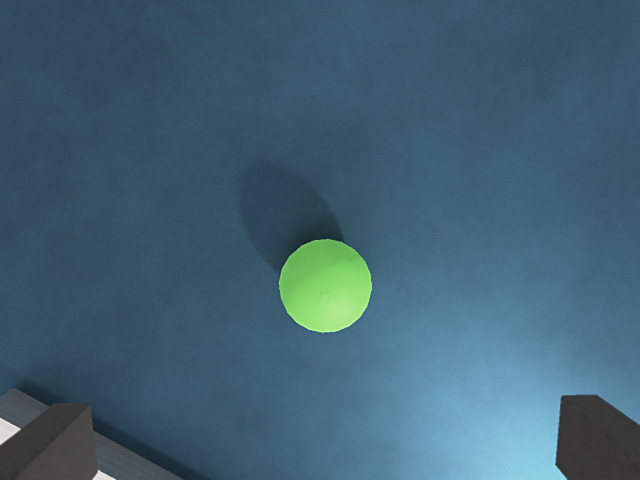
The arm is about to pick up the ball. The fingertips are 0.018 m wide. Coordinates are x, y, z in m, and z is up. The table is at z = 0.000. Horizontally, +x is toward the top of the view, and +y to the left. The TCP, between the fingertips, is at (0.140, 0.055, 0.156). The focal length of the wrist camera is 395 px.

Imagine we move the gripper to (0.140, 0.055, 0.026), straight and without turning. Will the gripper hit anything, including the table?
No.

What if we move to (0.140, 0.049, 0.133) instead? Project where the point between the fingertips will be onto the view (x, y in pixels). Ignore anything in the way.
(344, 384)

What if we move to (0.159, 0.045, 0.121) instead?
(354, 307)

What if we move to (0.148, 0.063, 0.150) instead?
(292, 391)

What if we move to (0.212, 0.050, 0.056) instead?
(334, 151)

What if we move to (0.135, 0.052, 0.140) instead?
(335, 413)

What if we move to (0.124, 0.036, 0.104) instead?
(374, 383)

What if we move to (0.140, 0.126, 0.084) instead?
(151, 322)
